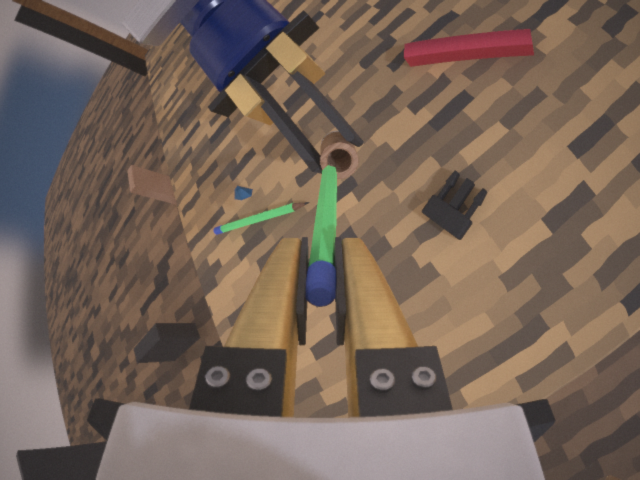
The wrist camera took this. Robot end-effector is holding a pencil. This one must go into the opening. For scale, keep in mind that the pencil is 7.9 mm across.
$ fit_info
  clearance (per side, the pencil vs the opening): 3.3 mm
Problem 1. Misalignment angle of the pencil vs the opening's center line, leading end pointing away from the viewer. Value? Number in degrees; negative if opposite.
2
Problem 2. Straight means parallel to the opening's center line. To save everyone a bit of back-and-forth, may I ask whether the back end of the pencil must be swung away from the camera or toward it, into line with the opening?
Away
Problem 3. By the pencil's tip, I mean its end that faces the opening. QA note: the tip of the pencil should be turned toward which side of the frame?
Left
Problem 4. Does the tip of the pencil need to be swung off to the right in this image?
No.
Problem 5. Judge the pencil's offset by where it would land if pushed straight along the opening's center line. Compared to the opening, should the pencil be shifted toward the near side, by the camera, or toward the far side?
Toward the far side, 1.2 mm.
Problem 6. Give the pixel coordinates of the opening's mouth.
(339, 161)
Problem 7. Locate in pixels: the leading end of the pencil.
(330, 164)
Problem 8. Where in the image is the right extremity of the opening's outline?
(351, 159)
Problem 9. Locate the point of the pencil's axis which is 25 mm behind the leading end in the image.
(329, 177)
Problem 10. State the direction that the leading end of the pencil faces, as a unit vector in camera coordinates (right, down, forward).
[0.04, -0.46, 0.89]
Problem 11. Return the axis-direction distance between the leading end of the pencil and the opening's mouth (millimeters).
7.6
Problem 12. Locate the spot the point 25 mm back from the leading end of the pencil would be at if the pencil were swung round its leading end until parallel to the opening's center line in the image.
(331, 178)
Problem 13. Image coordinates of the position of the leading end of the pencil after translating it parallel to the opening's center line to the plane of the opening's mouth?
(330, 160)
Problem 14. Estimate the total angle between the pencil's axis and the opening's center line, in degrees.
3
